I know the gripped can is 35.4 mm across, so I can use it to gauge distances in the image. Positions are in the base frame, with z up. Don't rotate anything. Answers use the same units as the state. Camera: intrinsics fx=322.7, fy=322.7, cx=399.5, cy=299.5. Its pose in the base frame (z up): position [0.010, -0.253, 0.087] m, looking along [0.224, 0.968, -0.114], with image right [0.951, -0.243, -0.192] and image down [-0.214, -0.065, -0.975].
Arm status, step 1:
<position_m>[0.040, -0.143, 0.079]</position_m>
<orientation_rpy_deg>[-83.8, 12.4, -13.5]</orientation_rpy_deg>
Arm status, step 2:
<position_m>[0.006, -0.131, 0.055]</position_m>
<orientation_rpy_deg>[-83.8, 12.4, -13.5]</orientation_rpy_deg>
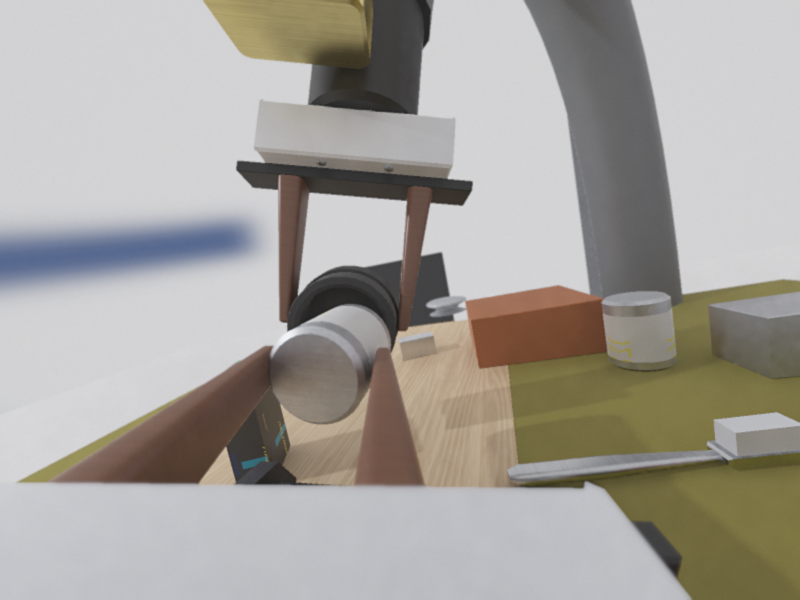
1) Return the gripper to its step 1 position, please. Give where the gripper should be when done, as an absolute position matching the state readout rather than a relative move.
[0.040, -0.143, 0.079]

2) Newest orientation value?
[-83.8, 12.4, -13.5]

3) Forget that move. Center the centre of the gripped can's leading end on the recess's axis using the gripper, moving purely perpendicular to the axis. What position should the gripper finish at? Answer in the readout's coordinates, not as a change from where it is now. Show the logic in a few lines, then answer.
Now at [0.006, -0.131, 0.055]
Move by [-0.007, 0.002, 0.002]
x: 0.006 - 0.007 = -0.001
y: -0.131 + 0.002 = -0.129
z: 0.055 + 0.002 = 0.057
So: [-0.001, -0.129, 0.057]
